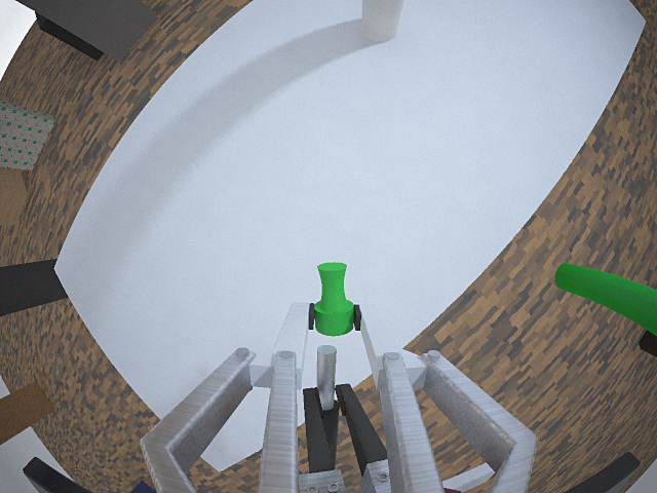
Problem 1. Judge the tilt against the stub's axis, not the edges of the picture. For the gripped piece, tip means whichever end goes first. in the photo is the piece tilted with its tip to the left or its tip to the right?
right
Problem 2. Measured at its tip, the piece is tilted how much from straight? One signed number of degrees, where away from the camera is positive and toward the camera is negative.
+4.6°
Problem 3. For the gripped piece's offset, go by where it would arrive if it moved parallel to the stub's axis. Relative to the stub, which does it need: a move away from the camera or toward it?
toward
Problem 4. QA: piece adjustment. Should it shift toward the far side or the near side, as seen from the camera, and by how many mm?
Near side, 4 mm
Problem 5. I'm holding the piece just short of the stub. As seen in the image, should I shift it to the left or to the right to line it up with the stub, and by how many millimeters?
To the left, 4 mm
